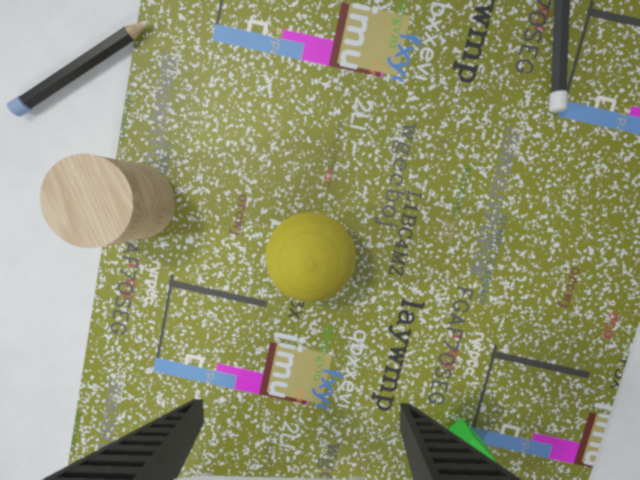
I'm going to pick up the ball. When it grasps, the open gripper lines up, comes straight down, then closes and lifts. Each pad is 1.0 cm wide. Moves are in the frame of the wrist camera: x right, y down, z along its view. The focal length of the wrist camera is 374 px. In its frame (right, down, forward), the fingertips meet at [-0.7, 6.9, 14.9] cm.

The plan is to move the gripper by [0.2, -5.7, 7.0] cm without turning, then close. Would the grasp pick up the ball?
Yes.
